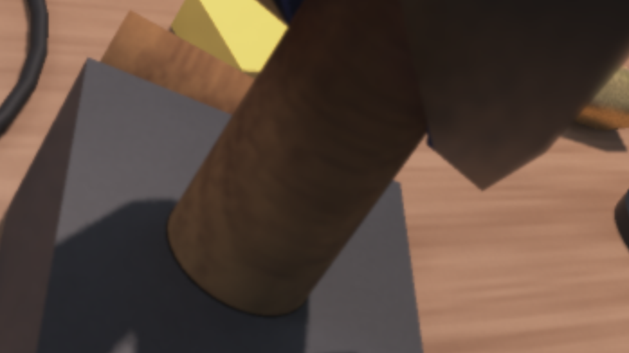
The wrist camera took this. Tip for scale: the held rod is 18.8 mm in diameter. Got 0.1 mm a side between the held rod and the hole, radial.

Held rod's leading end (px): (240, 252)
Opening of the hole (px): (239, 254)
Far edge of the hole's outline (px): (266, 215)
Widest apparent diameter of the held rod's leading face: 160 px
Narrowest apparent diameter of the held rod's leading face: 97 px
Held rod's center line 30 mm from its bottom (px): (367, 64)
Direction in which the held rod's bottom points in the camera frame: [-0.48, 0.73, 0.49]
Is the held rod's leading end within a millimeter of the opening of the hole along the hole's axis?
Yes
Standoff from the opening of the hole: 0.2 mm
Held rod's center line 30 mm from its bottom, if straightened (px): (367, 64)
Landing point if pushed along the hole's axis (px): (240, 253)
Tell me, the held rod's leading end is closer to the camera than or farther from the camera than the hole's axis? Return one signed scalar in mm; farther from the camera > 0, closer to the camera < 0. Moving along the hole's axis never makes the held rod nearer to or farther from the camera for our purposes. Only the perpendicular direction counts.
+0.1
